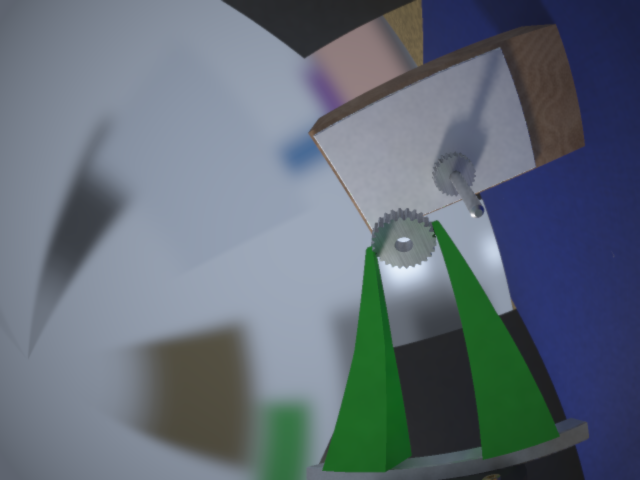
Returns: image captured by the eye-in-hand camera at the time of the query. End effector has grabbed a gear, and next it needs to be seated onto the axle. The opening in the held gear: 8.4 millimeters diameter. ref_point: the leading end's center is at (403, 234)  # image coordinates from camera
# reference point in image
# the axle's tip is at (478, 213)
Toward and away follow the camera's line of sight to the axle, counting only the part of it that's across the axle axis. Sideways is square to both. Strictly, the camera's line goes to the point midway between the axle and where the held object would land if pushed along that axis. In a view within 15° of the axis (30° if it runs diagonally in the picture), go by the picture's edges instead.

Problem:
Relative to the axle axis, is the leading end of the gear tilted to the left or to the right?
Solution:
Right

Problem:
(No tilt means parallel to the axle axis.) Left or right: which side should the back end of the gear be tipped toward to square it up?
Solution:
Right

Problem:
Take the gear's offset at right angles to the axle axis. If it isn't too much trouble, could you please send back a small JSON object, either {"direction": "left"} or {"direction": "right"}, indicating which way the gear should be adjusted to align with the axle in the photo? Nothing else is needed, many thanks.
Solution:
{"direction": "right"}

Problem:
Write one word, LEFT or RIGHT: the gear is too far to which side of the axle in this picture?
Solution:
LEFT
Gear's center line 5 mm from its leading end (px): (403, 241)
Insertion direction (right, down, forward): [0.16, -0.59, 0.79]
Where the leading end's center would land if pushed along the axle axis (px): (400, 219)
